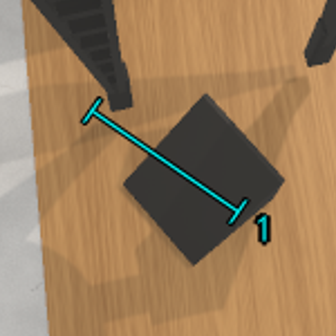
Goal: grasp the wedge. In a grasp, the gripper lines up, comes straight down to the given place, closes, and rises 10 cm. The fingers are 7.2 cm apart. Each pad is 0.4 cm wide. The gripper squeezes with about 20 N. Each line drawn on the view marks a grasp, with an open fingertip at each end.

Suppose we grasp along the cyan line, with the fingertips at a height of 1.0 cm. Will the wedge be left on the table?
Yes.
